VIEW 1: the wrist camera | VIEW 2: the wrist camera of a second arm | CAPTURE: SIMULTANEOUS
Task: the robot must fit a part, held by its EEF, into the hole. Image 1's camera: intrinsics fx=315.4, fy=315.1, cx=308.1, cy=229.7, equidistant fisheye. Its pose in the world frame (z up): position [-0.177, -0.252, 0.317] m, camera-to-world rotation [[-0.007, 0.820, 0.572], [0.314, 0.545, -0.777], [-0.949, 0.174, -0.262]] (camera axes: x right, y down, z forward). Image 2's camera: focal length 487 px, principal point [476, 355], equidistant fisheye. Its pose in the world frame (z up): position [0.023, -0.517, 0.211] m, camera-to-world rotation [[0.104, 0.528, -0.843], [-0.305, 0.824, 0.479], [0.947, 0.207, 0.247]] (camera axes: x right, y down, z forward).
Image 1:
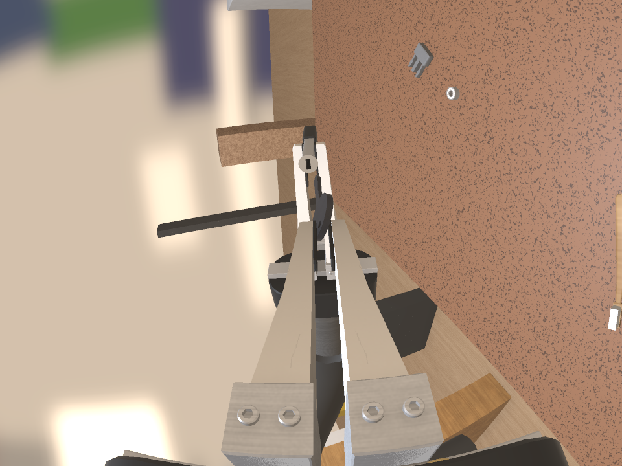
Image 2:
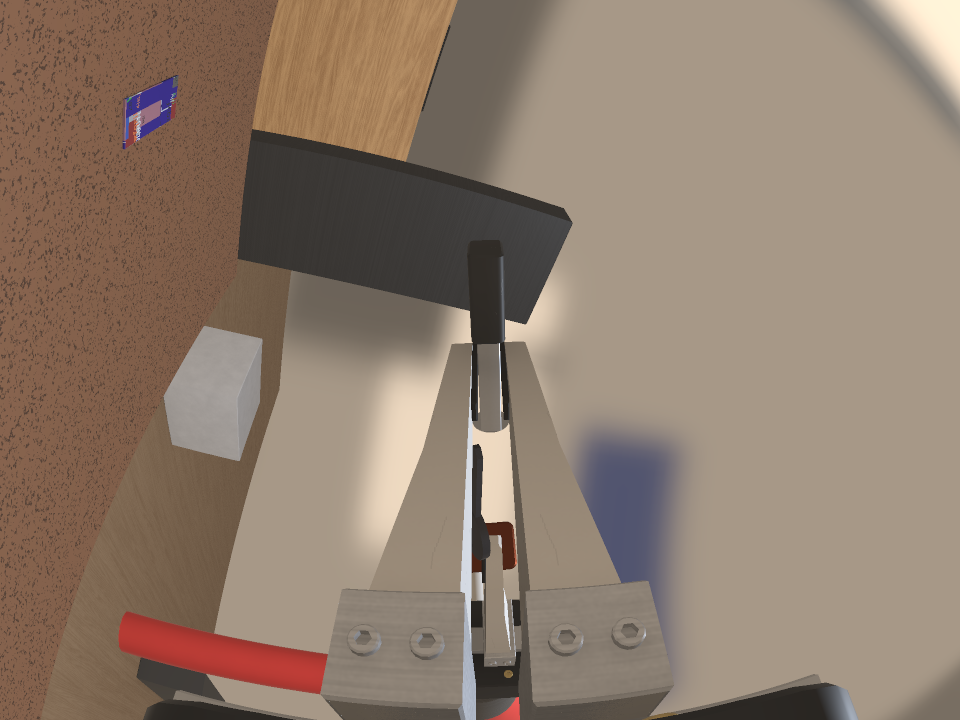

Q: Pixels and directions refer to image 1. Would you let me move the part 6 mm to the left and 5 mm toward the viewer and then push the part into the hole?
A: No. Tilt the part's rear end 4° to the left, pivoting on its tip. Roll it 23° anticlockwise, as seen from its rear end. Then make that move, and slide it straight in.
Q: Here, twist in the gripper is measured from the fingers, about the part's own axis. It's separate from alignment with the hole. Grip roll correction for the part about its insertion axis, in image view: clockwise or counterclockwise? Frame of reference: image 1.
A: counterclockwise
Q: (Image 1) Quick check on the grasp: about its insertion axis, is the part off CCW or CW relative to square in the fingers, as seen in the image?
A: CW
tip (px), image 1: [317, 176]
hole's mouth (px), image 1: [308, 164]
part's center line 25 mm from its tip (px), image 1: [319, 197]
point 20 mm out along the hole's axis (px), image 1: [307, 178]
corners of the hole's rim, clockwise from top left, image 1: [305, 159], [310, 158], [311, 168], [306, 169]
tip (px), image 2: [476, 446]
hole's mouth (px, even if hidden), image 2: [490, 420]
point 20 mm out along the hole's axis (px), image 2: [492, 463]
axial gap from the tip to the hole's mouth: 6 mm
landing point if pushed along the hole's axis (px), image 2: [476, 432]
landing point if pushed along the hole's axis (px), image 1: [317, 172]
